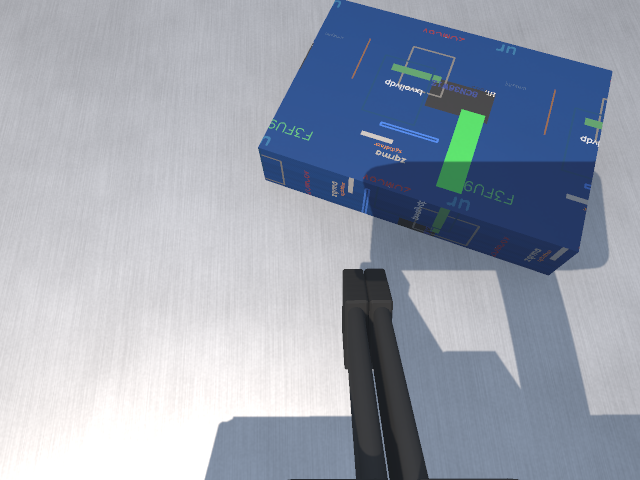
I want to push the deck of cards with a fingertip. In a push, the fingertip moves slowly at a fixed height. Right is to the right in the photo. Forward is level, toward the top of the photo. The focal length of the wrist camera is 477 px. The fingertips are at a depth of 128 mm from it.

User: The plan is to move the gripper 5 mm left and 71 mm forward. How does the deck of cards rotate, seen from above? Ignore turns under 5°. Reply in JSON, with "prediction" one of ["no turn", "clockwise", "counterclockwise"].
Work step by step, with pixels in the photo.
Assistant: The push goes from (362, 300) to (340, 90).
In the photo, it goes mostly up.
The center of mass is at (435, 126). Projected to the push's height, it's at (437, 118).
The push's line passes left of the center of mass.
Pushing up, left of the center of mass, turns it clockwise.
Answer: {"prediction": "clockwise"}
